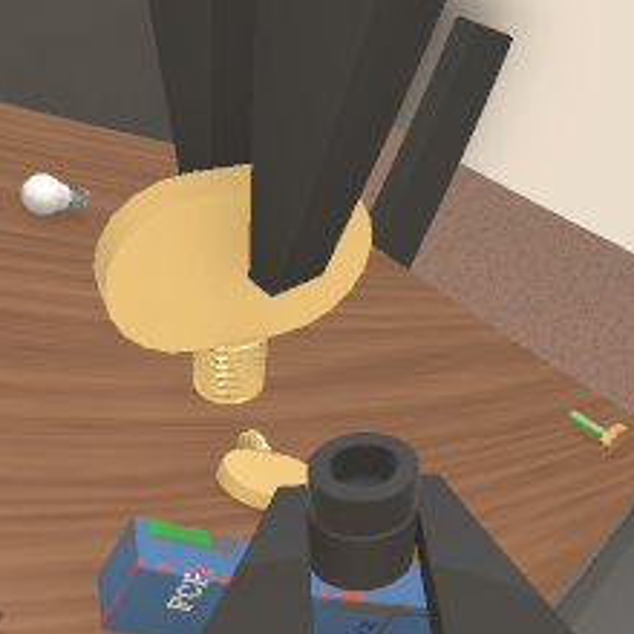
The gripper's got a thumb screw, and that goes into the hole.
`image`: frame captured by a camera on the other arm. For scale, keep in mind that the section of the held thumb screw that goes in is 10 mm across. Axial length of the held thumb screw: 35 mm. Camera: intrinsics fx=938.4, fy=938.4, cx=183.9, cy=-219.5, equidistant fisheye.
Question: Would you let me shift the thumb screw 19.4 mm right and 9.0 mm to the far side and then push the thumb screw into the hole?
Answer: No. Swing the thumb screw's rear end 6° left and 7° to the far side, pivoting on its leading end. Then make that move, and slide it straight in.
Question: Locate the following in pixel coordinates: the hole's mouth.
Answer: [363, 464]
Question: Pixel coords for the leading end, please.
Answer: [228, 382]
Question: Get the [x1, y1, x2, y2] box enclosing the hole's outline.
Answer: [328, 443, 397, 485]
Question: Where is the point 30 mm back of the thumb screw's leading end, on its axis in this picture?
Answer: [239, 210]
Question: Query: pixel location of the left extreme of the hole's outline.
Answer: [328, 466]
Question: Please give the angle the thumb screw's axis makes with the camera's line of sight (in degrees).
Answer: 46°
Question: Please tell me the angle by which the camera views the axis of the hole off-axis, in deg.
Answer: 48°
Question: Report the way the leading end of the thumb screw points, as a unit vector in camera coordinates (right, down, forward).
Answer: [-0.02, 0.99, 0.12]
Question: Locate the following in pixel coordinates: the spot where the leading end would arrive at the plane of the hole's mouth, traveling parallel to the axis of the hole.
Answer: [237, 506]
